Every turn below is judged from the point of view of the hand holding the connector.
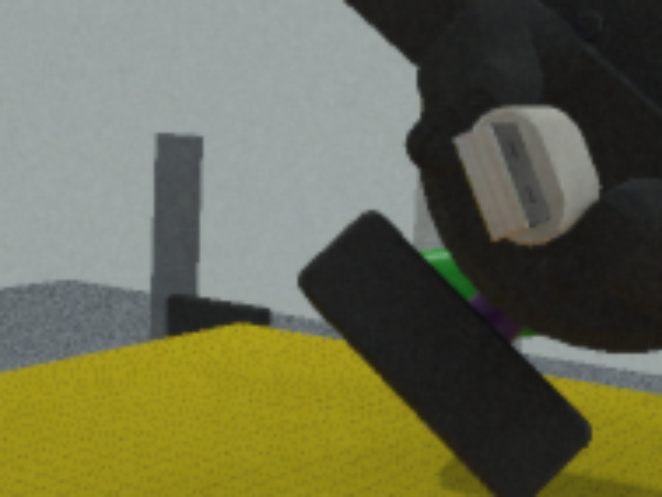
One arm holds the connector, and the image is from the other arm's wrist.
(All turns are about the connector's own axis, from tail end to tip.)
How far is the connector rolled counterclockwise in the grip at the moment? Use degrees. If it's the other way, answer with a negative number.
27
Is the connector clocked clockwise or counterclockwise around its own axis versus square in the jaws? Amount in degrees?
27 deg counterclockwise
